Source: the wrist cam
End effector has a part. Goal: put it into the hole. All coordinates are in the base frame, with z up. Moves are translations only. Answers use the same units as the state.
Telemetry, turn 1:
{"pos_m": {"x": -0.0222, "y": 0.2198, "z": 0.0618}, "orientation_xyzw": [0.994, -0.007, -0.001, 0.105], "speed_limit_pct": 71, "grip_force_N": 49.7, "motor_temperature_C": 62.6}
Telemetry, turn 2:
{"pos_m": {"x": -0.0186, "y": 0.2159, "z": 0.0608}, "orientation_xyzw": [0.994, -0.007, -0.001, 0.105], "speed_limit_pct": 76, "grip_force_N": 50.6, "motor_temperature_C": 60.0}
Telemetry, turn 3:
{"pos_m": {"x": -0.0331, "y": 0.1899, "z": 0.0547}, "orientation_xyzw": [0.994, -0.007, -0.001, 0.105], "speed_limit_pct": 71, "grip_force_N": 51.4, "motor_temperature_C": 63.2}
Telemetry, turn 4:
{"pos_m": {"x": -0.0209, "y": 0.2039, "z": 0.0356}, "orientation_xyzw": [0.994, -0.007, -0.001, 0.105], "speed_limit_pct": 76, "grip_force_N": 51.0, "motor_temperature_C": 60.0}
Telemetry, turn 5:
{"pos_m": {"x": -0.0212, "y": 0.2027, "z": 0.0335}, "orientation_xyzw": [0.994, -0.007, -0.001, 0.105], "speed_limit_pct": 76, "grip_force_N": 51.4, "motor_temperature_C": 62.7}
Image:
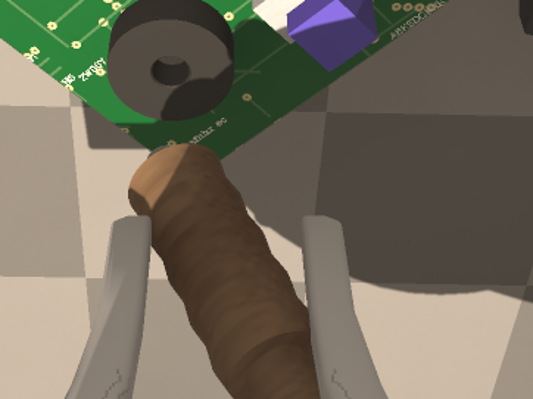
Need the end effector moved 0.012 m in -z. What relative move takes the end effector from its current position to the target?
{"x": 0.0000, "y": 0.0000, "z": -0.0120}
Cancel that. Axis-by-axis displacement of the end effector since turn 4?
{"x": -0.0003, "y": -0.0012, "z": -0.0021}
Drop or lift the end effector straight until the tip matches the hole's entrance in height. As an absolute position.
{"x": -0.0212, "y": 0.2027, "z": 0.0173}
